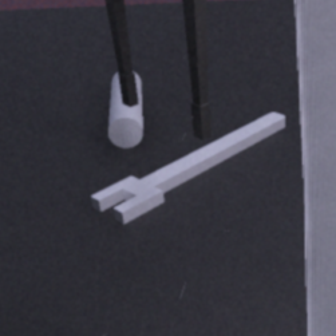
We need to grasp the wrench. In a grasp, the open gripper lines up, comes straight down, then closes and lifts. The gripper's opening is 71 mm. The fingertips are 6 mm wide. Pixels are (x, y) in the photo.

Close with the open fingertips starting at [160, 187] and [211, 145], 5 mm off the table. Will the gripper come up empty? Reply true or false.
true
